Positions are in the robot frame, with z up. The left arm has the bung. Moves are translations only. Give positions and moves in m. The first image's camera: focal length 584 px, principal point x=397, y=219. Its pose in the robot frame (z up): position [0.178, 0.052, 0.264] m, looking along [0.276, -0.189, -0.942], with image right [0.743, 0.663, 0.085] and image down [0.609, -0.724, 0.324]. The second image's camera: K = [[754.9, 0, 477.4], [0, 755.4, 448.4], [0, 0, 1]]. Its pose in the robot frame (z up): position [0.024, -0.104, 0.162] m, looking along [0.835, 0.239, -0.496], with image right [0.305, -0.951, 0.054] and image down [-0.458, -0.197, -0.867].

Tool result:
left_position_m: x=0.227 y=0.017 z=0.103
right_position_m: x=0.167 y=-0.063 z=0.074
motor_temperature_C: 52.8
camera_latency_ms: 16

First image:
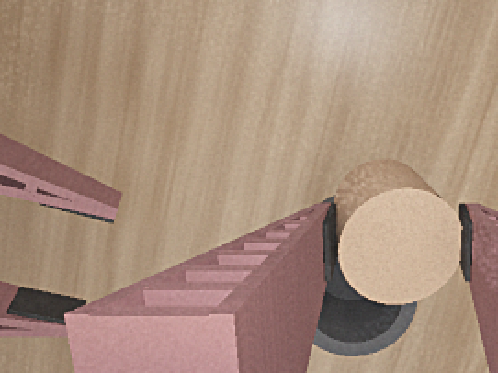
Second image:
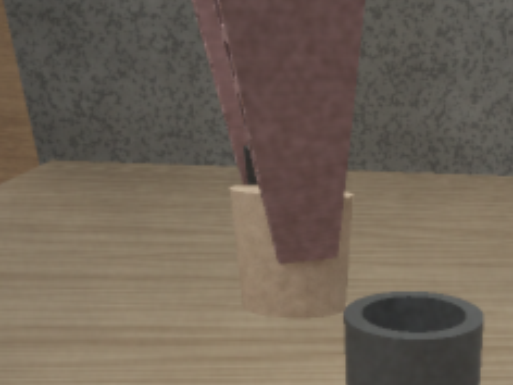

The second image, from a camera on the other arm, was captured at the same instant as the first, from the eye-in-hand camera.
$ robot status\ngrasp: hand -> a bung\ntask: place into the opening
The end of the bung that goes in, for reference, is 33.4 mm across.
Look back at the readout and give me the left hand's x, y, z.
x=0.227 y=0.017 z=0.103
